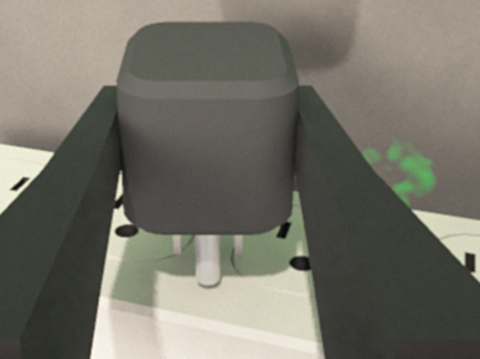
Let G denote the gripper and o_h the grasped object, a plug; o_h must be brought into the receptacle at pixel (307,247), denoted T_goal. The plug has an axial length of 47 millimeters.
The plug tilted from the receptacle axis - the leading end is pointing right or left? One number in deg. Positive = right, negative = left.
0

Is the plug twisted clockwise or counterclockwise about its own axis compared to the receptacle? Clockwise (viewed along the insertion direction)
counterclockwise

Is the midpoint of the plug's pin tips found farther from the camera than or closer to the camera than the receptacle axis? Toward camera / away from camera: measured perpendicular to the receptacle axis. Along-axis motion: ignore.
closer

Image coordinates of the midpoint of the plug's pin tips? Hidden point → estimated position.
(207, 261)

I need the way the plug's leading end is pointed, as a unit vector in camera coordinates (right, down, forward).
[0.00, 0.92, 0.40]

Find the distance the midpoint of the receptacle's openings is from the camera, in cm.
16.9 cm

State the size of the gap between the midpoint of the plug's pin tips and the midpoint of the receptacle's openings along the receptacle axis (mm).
1.6 mm

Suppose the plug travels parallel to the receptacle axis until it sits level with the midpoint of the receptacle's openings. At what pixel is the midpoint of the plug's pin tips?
(207, 268)

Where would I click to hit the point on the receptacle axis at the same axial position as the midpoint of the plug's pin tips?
(308, 241)
